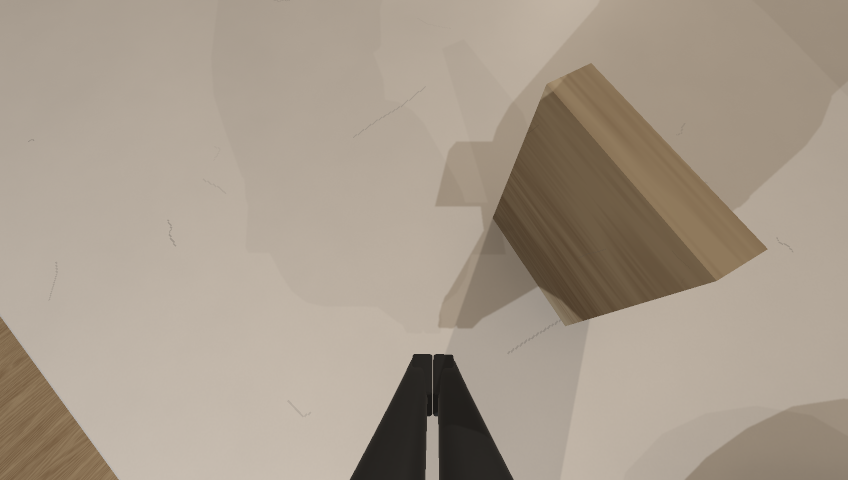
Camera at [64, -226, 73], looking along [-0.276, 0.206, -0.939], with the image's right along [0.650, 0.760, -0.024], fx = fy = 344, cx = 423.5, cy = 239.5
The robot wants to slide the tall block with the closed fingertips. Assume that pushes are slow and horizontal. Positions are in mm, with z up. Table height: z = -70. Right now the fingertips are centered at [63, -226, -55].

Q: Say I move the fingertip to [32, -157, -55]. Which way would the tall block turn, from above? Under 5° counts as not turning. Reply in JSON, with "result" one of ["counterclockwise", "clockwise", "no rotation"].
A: {"result": "clockwise"}

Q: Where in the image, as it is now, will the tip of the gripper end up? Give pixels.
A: [509, 189]

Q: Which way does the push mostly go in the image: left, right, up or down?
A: up
